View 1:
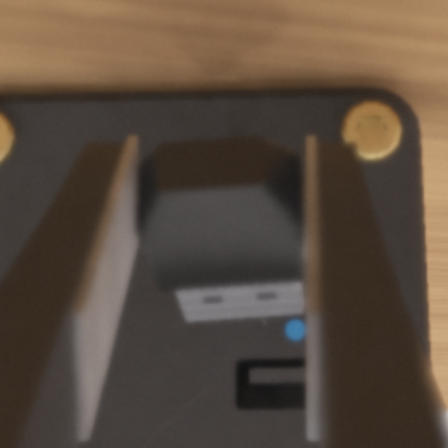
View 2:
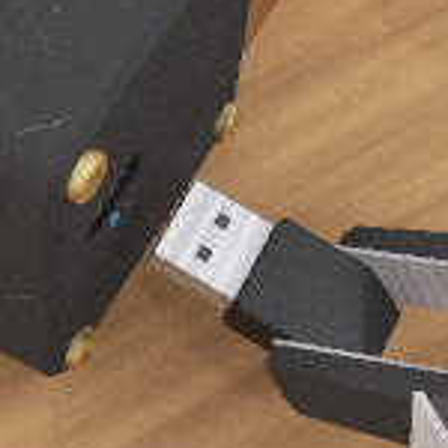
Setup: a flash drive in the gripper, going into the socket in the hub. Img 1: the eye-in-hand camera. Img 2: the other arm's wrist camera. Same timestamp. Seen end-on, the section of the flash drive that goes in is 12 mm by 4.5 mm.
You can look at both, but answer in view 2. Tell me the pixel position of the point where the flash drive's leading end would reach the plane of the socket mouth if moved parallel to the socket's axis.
(131, 201)

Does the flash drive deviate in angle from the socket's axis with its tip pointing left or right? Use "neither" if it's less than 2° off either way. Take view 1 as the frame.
right

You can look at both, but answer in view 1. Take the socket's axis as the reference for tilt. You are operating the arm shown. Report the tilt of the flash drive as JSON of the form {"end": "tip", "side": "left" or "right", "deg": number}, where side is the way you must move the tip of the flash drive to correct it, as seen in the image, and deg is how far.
{"end": "tip", "side": "left", "deg": 3}

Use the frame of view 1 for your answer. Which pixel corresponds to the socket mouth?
(296, 383)

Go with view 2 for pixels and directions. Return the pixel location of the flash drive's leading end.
(170, 220)

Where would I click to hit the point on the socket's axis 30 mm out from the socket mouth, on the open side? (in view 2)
(333, 306)

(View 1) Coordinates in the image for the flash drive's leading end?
(244, 296)

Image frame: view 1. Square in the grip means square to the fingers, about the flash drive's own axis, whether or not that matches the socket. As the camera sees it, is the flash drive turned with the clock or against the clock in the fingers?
against

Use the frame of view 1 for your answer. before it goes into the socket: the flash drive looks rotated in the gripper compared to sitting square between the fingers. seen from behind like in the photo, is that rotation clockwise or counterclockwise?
counterclockwise

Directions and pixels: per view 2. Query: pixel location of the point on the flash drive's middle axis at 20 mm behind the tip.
(305, 301)

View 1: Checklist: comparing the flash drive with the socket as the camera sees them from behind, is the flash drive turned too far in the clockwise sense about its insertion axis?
No

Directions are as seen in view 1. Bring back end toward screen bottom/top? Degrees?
Toward screen bottom, 14°

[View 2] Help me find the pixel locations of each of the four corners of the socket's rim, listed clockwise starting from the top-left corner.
(139, 148), (137, 170), (87, 245), (88, 224)

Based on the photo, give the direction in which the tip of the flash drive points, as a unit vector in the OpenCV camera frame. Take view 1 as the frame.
[0.06, 0.55, 0.83]

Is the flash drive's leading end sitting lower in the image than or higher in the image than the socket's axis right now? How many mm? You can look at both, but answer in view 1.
8 mm higher

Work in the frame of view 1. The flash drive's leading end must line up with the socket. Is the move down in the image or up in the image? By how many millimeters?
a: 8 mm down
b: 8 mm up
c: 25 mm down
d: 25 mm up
a

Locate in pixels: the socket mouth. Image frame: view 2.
(113, 196)

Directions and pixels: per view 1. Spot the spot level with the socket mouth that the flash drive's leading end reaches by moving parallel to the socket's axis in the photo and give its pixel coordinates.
(247, 303)

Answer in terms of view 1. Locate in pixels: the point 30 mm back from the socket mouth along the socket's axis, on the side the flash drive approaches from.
(290, 358)

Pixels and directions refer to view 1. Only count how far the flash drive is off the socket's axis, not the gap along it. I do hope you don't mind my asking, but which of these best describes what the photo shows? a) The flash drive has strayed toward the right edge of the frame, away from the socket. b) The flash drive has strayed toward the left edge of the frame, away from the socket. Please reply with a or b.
b

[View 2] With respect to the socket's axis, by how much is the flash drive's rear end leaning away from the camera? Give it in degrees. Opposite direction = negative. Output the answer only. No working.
13

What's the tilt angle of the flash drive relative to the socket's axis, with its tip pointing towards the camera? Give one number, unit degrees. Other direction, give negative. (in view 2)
13
